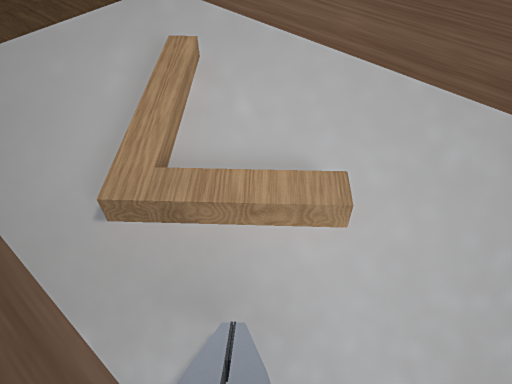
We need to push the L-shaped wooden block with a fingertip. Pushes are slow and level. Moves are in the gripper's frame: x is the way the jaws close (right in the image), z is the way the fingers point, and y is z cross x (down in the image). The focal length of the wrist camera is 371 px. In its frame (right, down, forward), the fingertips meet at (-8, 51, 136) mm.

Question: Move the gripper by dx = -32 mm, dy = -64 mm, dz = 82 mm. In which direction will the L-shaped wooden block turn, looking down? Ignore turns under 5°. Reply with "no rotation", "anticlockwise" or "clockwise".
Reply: no rotation

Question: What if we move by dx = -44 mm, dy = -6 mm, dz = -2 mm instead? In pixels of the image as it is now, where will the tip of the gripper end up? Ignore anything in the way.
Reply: (110, 319)
